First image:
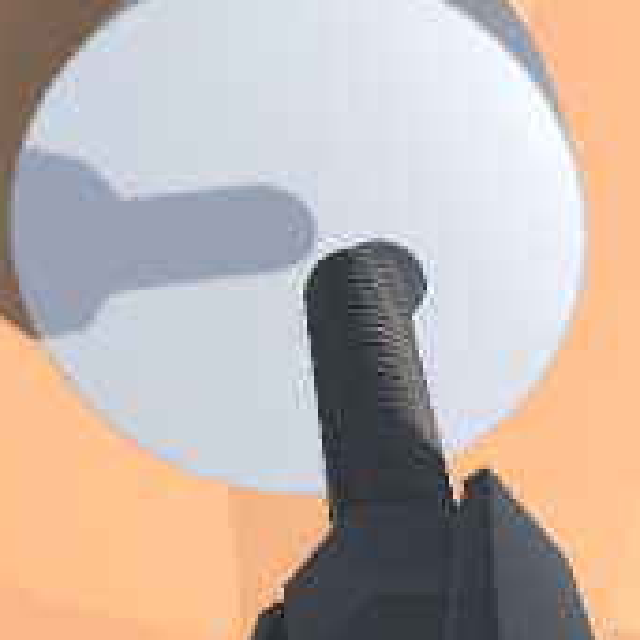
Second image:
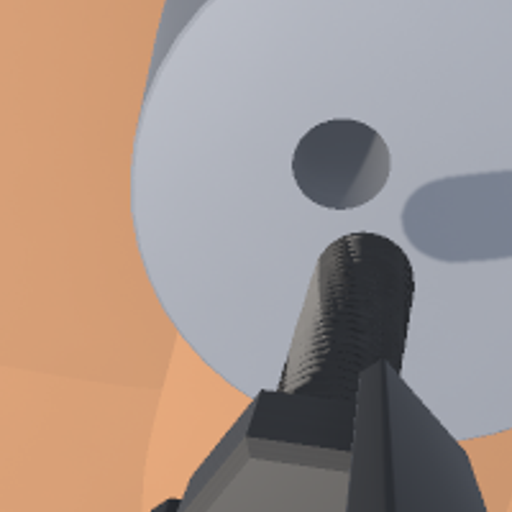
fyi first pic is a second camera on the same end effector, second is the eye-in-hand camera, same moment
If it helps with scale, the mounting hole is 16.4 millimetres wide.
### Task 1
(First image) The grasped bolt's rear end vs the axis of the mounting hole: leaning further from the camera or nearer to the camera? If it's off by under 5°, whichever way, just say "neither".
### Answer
further

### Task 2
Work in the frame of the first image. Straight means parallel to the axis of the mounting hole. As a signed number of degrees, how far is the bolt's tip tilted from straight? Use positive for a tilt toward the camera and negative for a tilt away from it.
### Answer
+7°

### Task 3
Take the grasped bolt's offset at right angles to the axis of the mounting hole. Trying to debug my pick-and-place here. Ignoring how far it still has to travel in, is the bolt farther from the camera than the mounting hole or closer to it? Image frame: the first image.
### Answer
Closer

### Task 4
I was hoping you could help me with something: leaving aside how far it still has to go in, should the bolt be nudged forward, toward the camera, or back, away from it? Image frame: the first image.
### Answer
back

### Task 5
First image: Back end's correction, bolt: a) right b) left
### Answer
b

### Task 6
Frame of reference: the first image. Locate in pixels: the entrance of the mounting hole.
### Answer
[378, 284]

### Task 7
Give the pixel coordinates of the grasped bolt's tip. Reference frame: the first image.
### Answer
[353, 289]

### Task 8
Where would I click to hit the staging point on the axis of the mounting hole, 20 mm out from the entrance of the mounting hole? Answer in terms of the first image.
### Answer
[374, 332]

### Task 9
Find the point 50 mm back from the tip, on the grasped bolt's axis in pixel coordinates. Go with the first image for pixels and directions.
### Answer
[387, 483]

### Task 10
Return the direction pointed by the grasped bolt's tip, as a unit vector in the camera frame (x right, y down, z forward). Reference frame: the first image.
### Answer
[-0.12, -0.61, 0.78]

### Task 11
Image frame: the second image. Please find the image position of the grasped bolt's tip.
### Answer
[364, 277]

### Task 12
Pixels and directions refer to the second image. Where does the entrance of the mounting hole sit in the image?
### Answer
[341, 164]

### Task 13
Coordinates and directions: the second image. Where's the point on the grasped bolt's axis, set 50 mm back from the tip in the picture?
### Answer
[331, 417]

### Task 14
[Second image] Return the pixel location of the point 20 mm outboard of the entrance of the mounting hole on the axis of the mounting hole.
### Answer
[345, 218]

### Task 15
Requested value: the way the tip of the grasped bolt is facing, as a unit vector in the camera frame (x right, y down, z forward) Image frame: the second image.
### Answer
[0.12, -0.42, 0.90]

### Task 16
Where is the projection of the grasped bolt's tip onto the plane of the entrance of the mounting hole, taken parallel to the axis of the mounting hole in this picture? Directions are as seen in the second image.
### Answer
[358, 212]

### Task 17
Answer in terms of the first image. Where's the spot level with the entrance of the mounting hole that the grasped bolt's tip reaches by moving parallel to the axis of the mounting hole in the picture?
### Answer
[360, 236]

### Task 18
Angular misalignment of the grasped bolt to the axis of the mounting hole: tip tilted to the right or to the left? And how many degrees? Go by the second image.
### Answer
right, 7°

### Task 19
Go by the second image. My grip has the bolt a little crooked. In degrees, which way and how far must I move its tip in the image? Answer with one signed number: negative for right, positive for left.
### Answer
7°

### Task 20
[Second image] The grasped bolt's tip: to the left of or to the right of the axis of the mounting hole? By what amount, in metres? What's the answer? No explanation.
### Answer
right, 0.002 m

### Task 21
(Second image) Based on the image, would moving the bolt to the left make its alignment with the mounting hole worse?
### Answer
No
